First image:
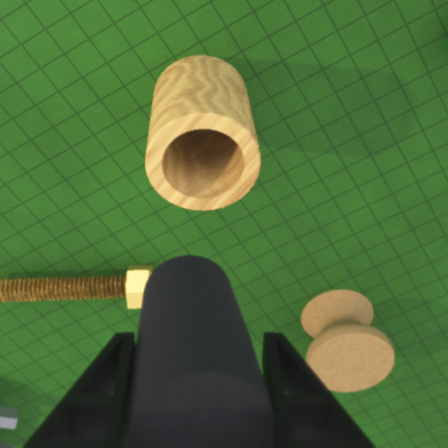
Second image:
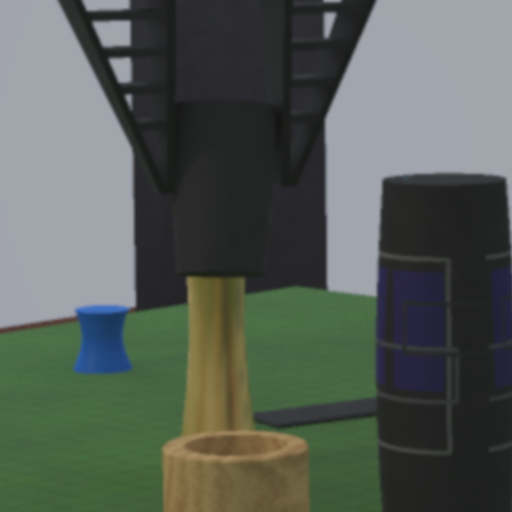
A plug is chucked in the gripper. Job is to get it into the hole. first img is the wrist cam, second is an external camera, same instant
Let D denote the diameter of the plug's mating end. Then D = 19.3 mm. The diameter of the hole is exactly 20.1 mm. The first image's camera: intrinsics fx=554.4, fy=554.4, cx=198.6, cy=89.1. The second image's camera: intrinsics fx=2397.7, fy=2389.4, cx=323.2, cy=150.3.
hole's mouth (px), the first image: (203, 164)
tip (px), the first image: (187, 294)
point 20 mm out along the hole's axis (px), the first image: (205, 217)
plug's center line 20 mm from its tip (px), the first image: (195, 371)
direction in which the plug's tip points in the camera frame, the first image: [-0.08, -0.24, 0.97]
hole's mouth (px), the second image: (235, 445)
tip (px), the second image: (221, 274)
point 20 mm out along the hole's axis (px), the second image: (234, 342)
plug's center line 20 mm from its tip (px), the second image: (222, 169)
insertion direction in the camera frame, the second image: [0.01, 1.00, 0.08]
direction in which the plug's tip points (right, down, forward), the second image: [0.00, 0.99, -0.13]
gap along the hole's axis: 34.3 mm
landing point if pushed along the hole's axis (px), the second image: (224, 453)
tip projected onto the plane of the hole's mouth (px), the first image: (187, 188)
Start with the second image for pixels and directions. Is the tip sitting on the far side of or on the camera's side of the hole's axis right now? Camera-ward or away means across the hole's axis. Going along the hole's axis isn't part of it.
camera's side
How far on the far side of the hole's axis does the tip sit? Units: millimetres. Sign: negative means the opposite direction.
-7.6
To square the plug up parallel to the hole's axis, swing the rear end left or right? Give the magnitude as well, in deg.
1° left
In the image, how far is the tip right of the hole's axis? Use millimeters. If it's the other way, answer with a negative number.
-2.1
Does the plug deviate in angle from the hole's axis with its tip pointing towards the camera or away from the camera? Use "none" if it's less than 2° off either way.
towards
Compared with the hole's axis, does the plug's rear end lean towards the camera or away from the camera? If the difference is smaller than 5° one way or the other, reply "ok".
away
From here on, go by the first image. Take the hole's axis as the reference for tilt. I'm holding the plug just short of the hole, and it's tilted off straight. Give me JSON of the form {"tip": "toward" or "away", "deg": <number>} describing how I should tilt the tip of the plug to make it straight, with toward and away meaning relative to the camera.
{"tip": "toward", "deg": 11}
